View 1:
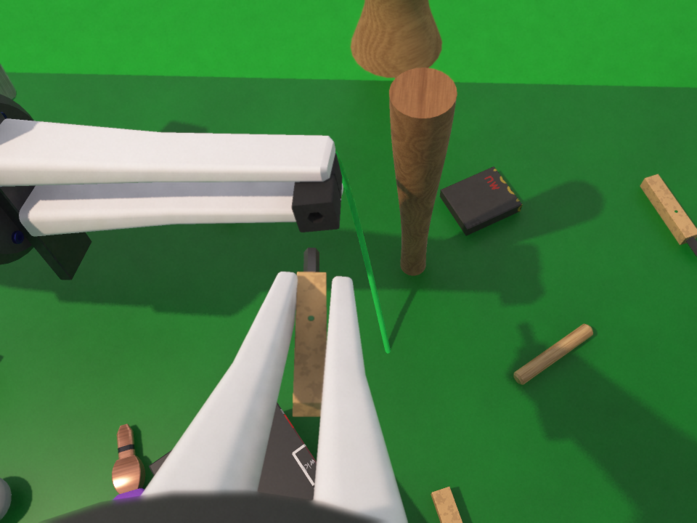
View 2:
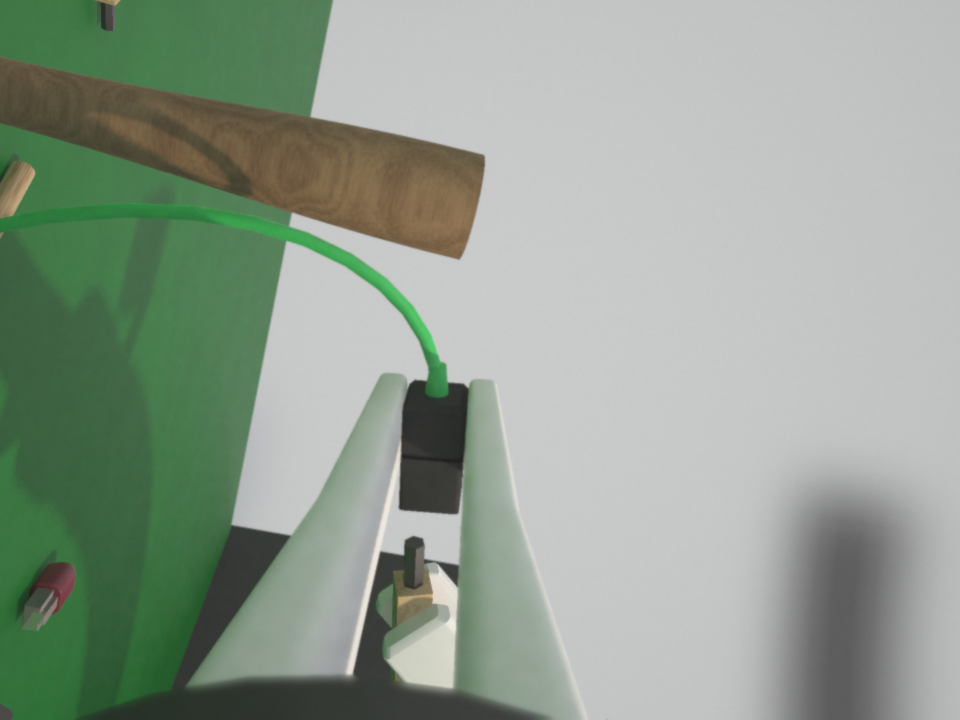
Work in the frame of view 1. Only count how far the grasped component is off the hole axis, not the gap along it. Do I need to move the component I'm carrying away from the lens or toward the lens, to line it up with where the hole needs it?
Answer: I need to move it toward the lens.
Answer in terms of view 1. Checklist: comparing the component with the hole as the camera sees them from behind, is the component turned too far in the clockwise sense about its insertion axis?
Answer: Yes
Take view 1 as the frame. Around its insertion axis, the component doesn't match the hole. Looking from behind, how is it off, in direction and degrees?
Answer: Clockwise by 14.1°
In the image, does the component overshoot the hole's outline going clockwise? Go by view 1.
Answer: Yes.
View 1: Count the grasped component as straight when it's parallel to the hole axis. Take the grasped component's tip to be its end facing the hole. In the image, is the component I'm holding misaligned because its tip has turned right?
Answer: No
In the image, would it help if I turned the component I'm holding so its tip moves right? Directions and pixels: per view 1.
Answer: Yes
